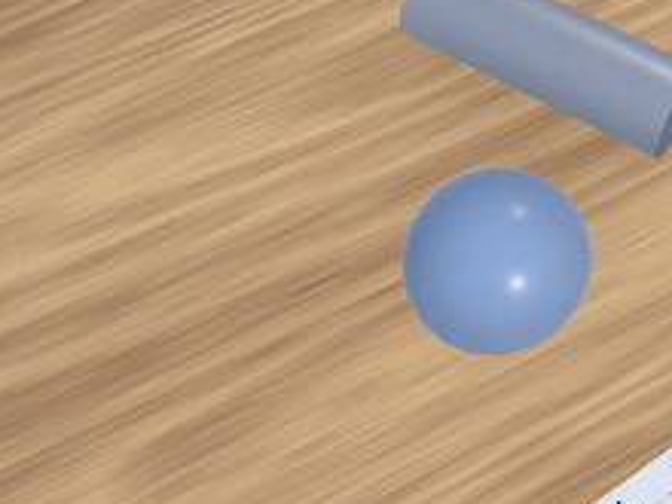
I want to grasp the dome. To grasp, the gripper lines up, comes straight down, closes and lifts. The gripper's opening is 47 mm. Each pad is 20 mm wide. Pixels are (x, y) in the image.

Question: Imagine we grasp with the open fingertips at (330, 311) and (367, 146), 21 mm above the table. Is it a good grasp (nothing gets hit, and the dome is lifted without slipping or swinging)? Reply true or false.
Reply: false
